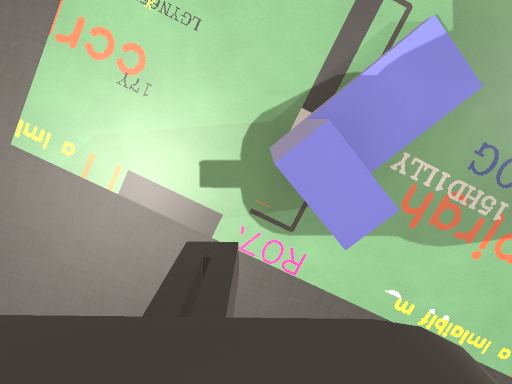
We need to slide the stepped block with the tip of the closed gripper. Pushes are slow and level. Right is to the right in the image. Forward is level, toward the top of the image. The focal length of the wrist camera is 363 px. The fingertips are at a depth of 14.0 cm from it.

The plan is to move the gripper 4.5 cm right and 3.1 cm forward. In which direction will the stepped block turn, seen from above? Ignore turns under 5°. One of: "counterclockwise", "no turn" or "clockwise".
no turn

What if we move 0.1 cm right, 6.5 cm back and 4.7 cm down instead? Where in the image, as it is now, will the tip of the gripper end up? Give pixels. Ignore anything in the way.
(227, 337)

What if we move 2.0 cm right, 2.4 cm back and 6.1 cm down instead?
(263, 258)

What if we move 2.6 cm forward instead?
(211, 192)
